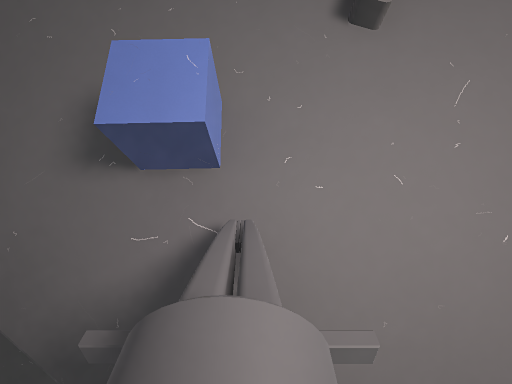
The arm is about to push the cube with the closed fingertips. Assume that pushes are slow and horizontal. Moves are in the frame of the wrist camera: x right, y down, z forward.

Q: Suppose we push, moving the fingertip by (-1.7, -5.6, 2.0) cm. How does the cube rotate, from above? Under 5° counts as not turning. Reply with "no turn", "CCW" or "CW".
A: CCW
